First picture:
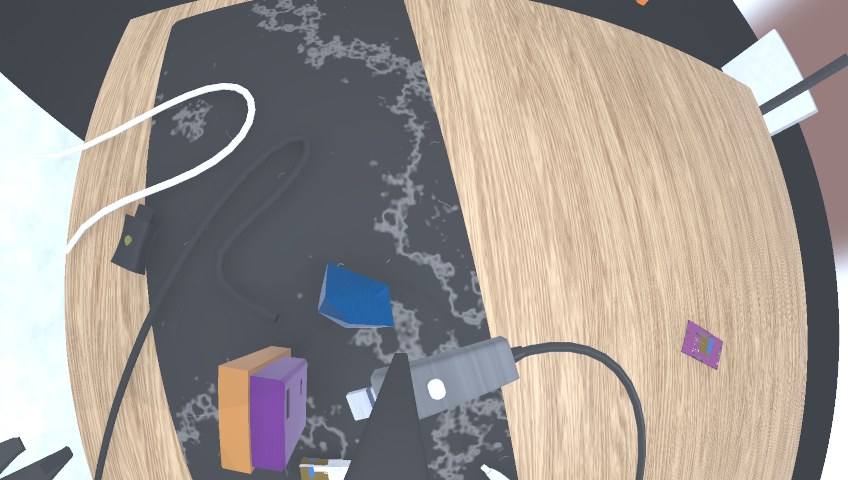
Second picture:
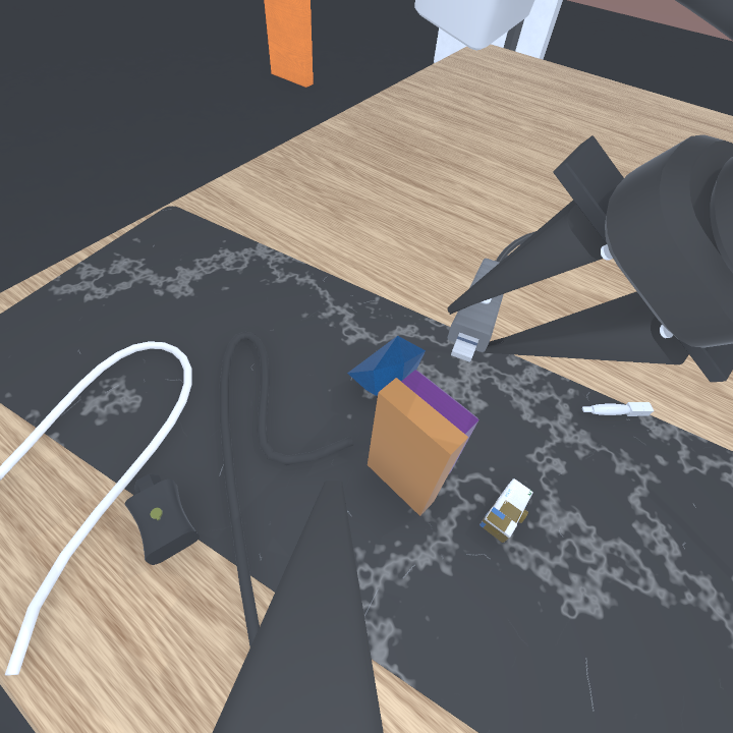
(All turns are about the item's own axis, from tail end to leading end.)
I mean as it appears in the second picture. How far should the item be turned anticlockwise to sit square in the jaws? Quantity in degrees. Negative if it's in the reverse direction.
-30

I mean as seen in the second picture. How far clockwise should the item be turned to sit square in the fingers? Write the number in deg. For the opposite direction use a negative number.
+30

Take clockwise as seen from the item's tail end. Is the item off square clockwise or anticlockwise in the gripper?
Clockwise
